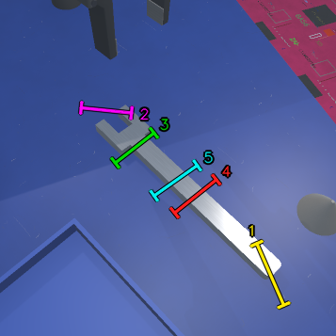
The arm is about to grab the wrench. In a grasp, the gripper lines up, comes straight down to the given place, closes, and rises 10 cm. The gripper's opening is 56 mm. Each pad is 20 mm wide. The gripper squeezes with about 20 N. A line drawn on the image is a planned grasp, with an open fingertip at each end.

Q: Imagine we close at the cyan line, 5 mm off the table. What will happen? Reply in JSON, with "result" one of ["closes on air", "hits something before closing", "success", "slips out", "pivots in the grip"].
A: {"result": "success"}
